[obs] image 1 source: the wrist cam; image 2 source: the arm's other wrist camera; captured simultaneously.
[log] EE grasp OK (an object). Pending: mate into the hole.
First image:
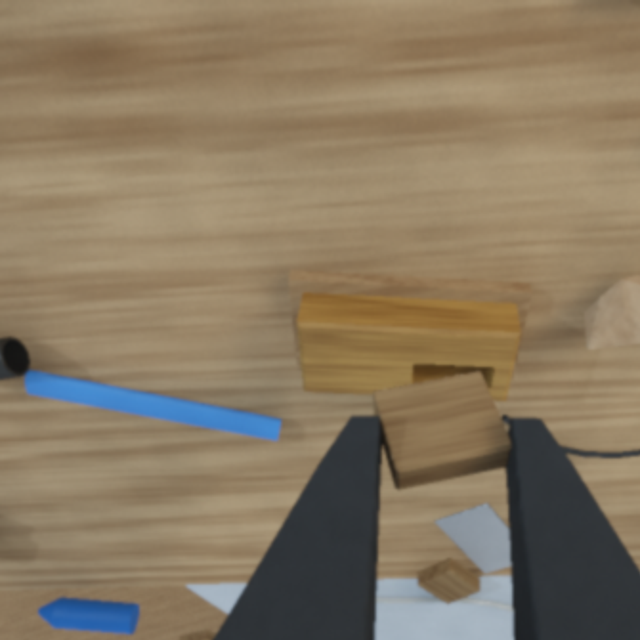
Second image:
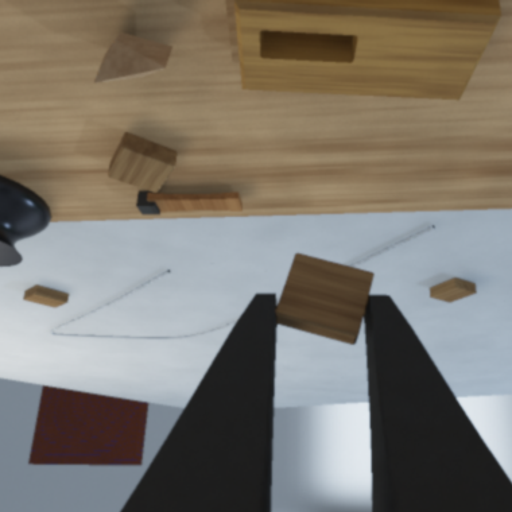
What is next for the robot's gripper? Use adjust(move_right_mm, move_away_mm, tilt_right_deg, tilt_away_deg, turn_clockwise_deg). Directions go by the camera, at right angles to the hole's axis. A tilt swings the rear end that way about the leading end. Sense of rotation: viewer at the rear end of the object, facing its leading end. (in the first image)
adjust(6.6, 35.5, -15, -7, 3)
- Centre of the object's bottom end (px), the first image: [426, 390]
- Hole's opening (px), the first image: [452, 375]
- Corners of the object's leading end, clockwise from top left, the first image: [374, 390], [477, 371], [474, 390], [375, 410]
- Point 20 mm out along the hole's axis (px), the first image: [454, 425]
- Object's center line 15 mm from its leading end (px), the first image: [446, 447]
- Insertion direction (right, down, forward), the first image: [0.01, -0.74, 0.67]
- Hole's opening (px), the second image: [308, 47]
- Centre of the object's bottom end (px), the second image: [334, 267]
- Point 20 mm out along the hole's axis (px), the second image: [307, 113]
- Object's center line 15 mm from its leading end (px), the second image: [320, 312]
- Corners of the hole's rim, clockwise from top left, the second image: [259, 30], [358, 35], [353, 63], [260, 58]
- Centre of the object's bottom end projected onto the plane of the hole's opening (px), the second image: [332, 141]
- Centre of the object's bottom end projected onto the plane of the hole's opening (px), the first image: [426, 272]
